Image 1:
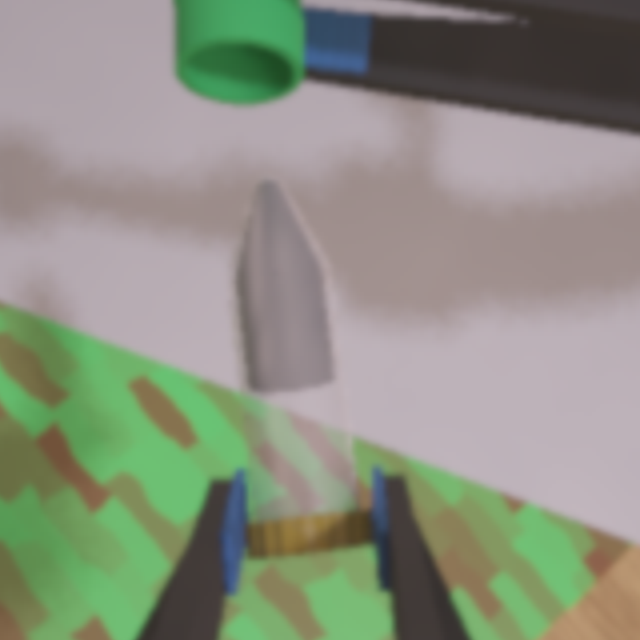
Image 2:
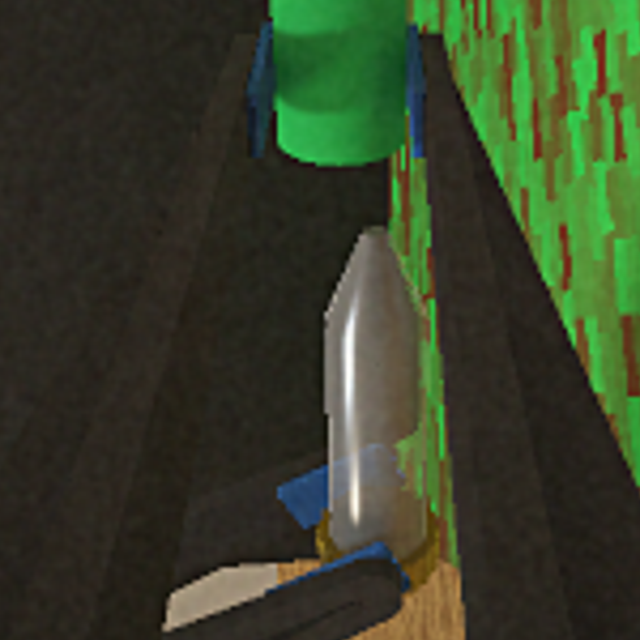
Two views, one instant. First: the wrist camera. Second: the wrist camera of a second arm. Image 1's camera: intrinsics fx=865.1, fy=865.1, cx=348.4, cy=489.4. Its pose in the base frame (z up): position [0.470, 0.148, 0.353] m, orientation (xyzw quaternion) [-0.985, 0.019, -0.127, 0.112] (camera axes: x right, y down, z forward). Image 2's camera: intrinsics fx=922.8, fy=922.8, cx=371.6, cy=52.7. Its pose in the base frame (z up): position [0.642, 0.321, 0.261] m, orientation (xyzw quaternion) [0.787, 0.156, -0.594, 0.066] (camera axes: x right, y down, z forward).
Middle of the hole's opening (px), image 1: x=239, y=74
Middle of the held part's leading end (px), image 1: x=267, y=180
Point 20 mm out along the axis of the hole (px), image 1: x=241, y=181
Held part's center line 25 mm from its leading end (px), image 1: x=282, y=310
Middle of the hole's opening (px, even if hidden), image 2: x=342, y=136
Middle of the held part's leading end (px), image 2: x=376, y=231
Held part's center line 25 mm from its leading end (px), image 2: x=377, y=352
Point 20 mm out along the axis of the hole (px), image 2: x=344, y=232
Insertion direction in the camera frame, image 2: [-0.01, -0.94, -0.33]
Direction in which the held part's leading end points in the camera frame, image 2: [-0.01, -0.97, -0.24]
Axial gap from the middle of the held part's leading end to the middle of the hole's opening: 17.3 mm
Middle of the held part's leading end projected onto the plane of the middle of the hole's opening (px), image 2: x=375, y=146
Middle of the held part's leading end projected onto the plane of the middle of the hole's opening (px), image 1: x=265, y=90
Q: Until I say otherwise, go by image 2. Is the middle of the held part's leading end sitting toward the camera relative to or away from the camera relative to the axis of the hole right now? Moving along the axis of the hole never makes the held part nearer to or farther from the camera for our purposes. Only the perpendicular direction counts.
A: Toward
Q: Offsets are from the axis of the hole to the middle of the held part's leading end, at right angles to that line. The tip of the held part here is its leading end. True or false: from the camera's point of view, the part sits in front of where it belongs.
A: True
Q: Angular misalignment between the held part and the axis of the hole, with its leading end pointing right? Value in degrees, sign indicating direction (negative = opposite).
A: 0.0
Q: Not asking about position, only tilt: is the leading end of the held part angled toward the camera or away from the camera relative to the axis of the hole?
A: Away
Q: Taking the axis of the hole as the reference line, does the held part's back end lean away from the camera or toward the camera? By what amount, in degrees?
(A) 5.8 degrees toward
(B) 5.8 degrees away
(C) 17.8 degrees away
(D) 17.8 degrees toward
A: A
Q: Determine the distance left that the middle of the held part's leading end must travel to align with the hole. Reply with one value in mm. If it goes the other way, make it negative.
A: 6.0
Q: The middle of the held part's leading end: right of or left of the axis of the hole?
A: Right
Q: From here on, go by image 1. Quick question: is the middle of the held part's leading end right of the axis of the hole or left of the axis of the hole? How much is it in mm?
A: 4.8 mm right
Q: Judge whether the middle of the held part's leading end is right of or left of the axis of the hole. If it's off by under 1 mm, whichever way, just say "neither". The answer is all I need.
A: Right
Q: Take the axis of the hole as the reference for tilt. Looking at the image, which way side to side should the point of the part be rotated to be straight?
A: Right
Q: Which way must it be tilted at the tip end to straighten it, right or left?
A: right
